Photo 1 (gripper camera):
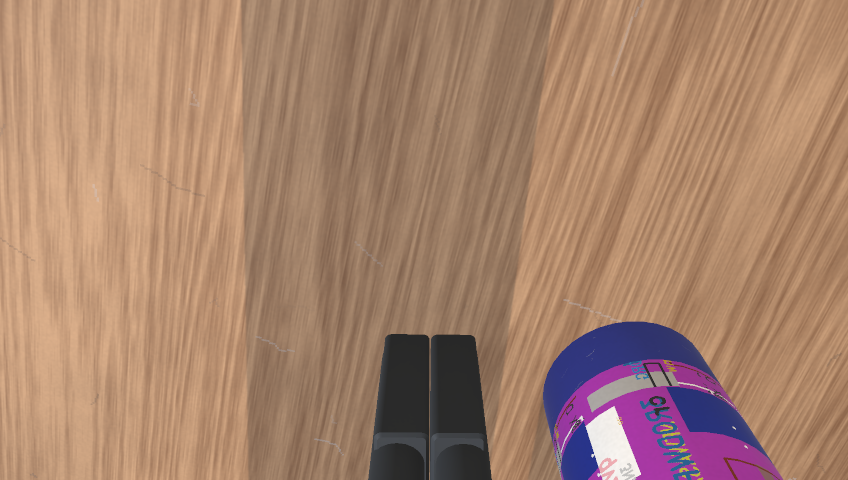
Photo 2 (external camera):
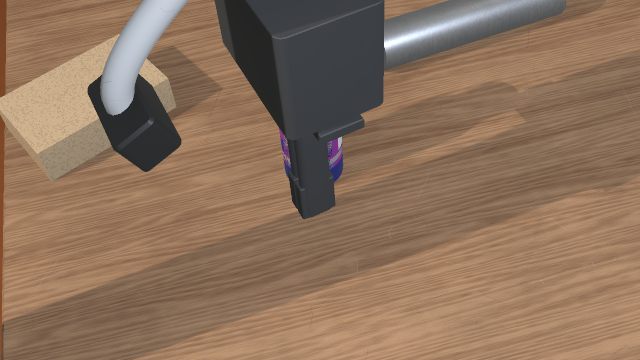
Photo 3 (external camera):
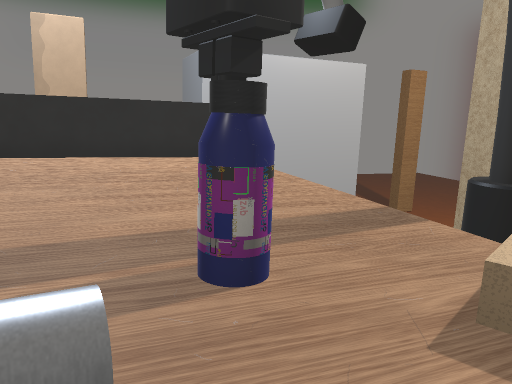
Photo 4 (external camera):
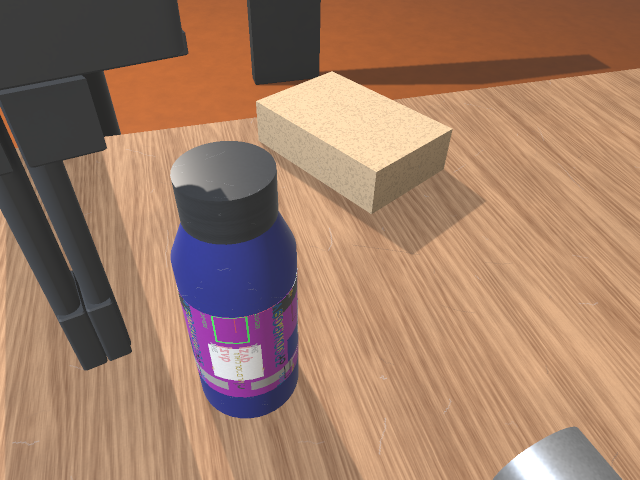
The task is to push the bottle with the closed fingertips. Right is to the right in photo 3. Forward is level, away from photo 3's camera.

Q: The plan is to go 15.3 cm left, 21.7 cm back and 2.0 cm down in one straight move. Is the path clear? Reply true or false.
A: false
